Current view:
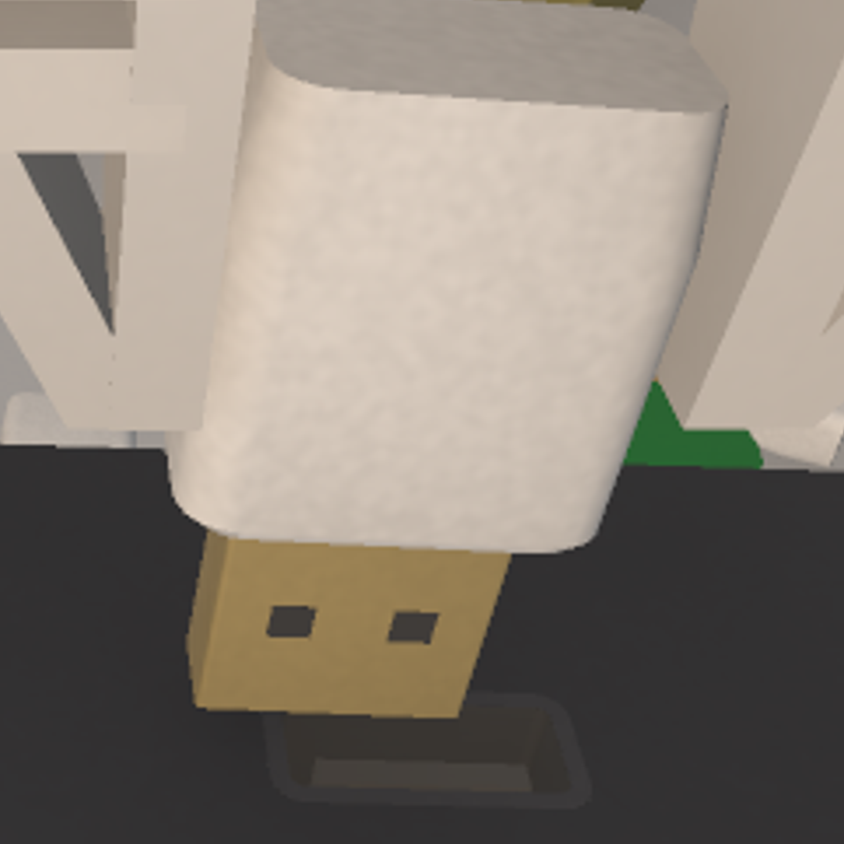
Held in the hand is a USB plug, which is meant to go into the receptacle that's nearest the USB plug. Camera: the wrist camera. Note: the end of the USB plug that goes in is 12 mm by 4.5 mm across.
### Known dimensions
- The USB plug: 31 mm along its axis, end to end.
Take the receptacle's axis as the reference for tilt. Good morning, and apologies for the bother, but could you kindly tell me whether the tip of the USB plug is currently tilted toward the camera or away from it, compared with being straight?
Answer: Toward

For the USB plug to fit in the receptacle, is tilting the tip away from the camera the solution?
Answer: Yes

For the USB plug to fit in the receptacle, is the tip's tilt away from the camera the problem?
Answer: No

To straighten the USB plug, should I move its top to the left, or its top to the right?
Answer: Top to the left

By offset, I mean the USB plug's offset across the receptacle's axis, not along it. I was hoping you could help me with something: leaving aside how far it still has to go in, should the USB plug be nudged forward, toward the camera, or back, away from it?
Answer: forward

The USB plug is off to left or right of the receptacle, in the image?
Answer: Left

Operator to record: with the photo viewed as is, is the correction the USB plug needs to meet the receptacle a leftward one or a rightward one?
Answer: Rightward
